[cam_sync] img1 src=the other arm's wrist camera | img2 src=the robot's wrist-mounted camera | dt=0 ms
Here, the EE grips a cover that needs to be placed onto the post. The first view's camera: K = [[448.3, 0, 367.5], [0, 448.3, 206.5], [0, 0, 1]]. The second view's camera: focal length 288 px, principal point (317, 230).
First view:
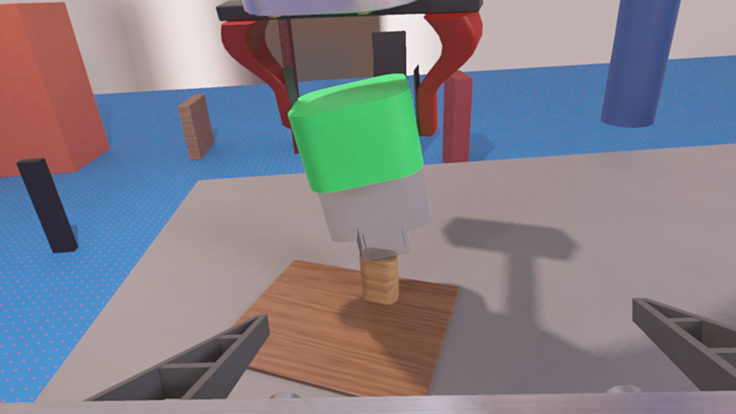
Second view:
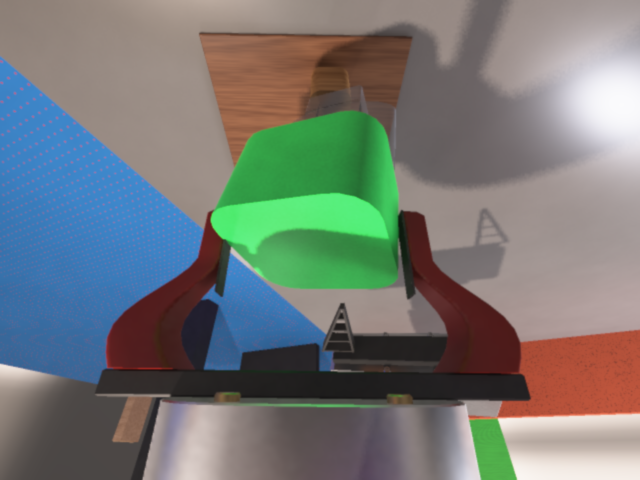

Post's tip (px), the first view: (378, 254)
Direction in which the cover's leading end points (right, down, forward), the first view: [0.22, 0.88, 0.42]
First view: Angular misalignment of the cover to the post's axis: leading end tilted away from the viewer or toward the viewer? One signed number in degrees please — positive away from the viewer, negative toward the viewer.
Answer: 0
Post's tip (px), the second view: (330, 103)
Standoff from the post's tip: 4.5 mm
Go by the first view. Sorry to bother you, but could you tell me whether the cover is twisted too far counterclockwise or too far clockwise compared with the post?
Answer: Counterclockwise
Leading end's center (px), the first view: (385, 248)
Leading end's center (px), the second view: (339, 109)
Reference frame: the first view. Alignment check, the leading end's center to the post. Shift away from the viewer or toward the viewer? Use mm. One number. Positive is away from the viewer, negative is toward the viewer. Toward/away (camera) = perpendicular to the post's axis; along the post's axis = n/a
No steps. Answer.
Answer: +1.5
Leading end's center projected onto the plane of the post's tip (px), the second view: (339, 104)
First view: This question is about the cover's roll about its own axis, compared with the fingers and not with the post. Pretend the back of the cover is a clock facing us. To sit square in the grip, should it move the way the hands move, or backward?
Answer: It should move the way the hands move, 21°.
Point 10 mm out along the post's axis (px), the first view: (377, 237)
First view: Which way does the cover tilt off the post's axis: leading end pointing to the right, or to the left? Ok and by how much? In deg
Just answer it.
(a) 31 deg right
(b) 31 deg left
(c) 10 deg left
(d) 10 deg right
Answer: d
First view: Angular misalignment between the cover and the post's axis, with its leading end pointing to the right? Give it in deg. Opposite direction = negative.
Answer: +10
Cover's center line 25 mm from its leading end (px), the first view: (375, 204)
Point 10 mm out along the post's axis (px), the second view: (331, 114)
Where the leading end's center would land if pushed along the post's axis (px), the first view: (386, 256)
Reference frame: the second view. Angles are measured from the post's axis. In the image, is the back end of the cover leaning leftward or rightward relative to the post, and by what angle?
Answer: Leftward, 9°
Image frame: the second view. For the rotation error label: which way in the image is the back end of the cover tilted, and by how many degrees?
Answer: Left, 9°
